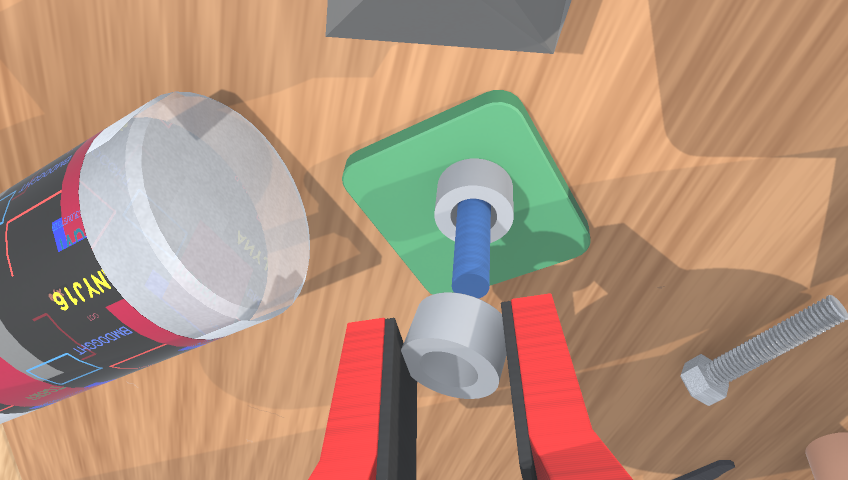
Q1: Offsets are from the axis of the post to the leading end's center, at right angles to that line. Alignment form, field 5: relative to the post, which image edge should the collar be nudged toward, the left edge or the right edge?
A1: Right edge
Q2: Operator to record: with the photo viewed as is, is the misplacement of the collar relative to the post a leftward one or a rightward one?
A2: Leftward
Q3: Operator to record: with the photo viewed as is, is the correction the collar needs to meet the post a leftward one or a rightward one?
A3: Rightward
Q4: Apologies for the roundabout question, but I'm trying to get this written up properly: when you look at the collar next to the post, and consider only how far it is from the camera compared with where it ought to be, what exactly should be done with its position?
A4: Move it farther from the camera
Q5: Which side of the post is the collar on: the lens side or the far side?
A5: the lens side
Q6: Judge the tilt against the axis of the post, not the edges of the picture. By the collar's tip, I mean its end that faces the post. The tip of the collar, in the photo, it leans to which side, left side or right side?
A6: right
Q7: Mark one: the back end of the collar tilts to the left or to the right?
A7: left
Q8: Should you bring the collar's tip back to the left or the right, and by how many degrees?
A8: The left, 13°
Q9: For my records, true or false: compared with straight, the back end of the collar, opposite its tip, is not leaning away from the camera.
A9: False
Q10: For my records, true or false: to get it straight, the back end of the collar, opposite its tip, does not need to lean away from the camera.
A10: True
